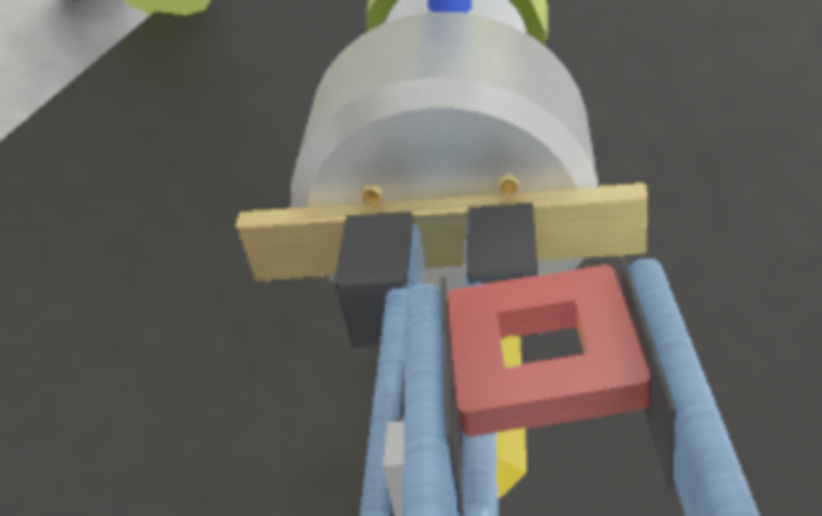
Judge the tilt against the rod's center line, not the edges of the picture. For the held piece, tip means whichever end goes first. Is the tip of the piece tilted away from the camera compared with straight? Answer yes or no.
yes
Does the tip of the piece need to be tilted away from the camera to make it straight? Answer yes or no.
no
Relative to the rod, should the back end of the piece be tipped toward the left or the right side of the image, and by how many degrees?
Toward the right side, 2 degrees
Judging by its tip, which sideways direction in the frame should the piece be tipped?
Left
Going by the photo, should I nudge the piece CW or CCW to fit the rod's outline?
Nudge it 4° CW.
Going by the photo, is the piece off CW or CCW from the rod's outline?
It's off 4° CCW.
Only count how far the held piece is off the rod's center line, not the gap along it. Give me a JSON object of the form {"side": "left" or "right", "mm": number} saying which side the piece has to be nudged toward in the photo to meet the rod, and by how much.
{"side": "left", "mm": 23.0}
